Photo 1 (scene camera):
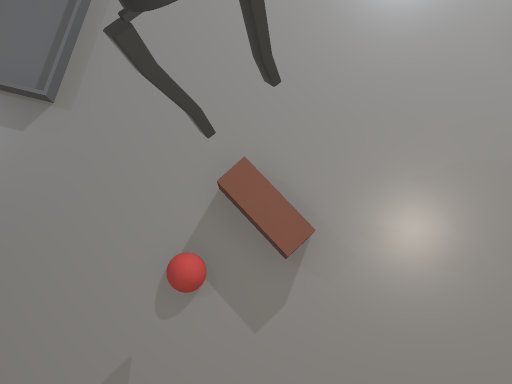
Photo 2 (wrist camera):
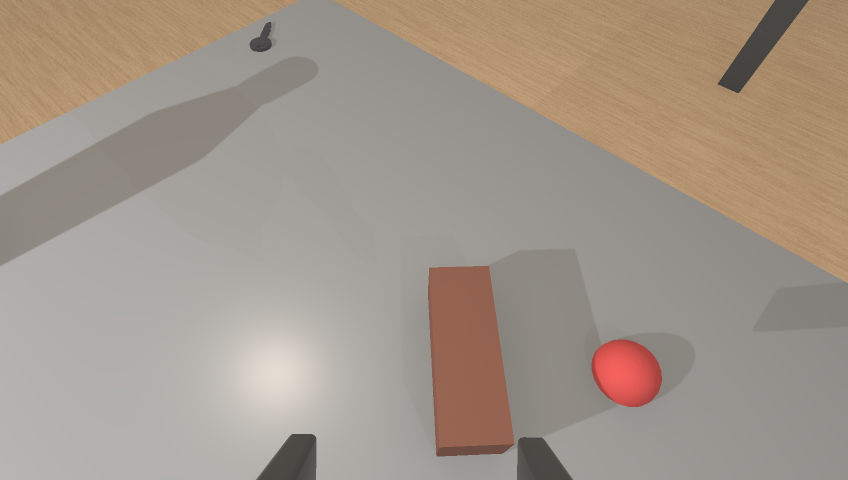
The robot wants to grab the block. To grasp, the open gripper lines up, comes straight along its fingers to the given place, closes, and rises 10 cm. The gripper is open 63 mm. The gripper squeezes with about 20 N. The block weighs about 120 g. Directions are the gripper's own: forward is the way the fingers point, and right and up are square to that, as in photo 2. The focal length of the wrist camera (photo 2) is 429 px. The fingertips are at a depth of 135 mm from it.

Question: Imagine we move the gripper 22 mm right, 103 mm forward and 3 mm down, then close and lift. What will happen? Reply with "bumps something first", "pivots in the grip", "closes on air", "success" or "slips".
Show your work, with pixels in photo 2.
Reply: Open fingertips: [402, 366] and [516, 368]
Their height above the table: 34 mm
Way in: clear.
The fingers overlap it by 8 mm from their tips.
Width at the pads: 37 mm
Once gripped, the pads press on it head-on.
Weight: about 120 g
Center of mass: [464, 355]
The pads can hold that.
Answer: success

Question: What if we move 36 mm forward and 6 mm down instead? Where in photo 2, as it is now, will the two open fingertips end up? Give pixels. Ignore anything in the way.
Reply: [338, 426] and [496, 429]
